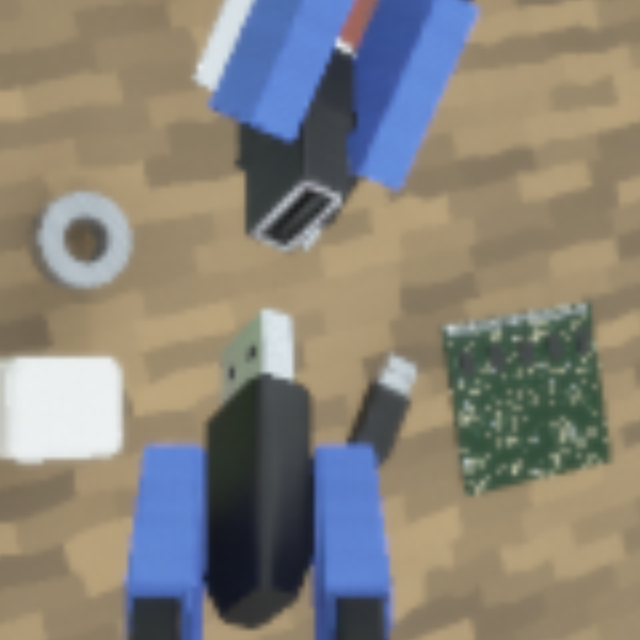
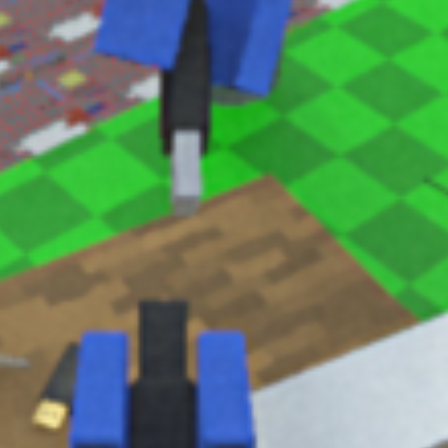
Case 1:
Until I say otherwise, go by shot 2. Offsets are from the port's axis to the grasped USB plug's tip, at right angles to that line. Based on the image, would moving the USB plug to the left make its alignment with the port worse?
No

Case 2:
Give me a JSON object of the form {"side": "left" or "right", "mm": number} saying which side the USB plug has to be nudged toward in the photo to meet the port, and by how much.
{"side": "left", "mm": 3.7}

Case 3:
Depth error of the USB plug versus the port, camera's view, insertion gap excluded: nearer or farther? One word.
farther
